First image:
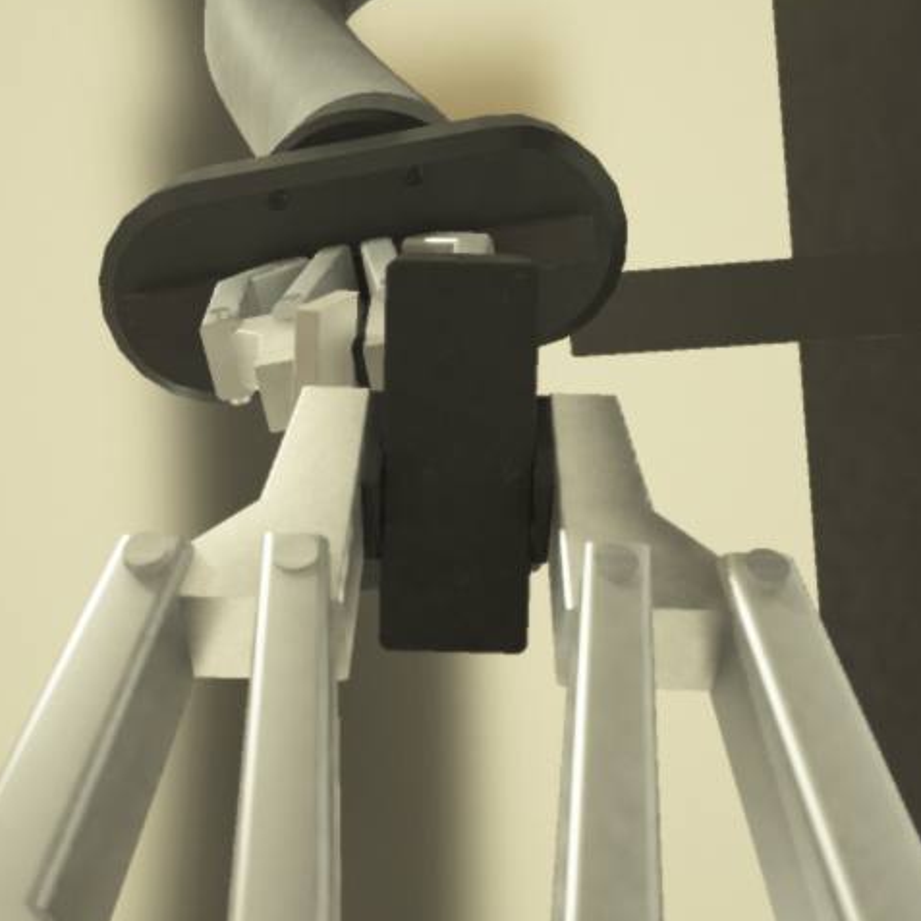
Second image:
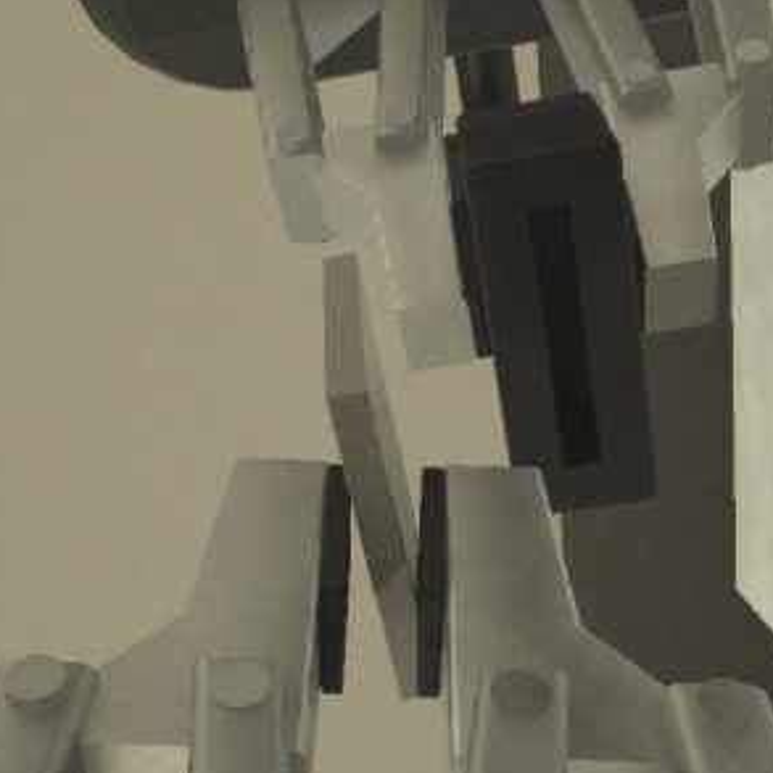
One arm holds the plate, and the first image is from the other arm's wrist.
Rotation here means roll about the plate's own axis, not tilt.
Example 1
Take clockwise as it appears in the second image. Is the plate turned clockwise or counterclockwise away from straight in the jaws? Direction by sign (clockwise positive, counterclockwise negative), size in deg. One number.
-13
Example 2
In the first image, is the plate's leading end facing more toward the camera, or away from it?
toward
